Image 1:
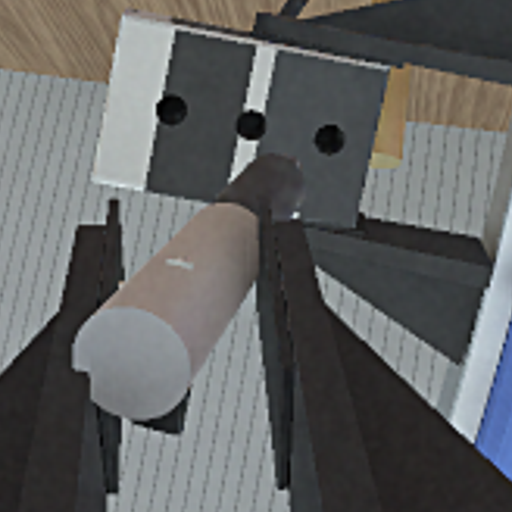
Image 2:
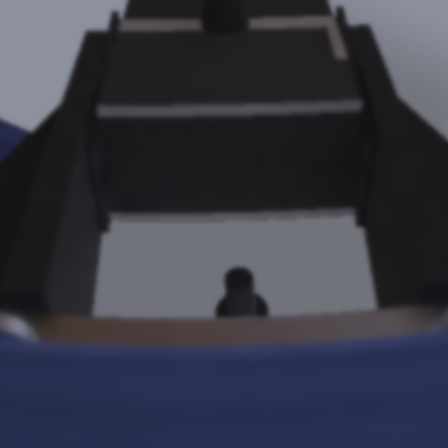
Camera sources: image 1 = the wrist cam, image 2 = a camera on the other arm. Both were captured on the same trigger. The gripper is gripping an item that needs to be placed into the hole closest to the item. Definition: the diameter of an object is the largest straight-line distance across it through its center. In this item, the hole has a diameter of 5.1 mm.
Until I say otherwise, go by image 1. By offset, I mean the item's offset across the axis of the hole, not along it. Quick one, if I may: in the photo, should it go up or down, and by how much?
Up, 1.7 mm
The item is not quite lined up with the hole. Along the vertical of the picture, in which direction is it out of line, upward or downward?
Downward
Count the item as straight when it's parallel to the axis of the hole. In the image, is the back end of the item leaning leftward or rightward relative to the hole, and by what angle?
Leftward, 15°
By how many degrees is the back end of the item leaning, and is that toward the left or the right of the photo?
15°, toward the left.
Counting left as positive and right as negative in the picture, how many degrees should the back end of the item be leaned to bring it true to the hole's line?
-15°
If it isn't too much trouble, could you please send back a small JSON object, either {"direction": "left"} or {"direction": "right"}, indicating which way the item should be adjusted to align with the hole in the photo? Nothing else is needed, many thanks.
{"direction": "left"}
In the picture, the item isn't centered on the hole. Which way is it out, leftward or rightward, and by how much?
Rightward, 3.1 mm
